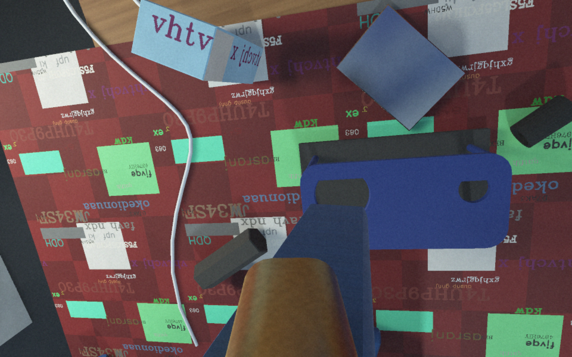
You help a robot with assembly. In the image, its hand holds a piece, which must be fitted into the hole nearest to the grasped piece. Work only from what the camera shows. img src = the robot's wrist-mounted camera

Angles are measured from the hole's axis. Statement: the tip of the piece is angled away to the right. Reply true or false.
true
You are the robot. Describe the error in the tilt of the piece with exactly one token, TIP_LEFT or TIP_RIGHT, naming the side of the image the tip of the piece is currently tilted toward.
TIP_RIGHT
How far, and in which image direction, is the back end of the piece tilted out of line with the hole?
3° to the left
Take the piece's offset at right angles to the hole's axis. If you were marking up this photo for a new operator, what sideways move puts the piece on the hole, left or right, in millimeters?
Right, 1.8 mm
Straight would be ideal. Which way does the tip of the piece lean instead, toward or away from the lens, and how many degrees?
Away from the lens, 6°
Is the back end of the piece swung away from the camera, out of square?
No
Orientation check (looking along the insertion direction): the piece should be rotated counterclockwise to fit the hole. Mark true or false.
True
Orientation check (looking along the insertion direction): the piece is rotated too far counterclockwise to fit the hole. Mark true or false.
False
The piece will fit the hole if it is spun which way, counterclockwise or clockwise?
counterclockwise
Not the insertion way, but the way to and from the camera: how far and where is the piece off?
1.2 mm too far from the camera
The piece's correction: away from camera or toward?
Toward the camera.
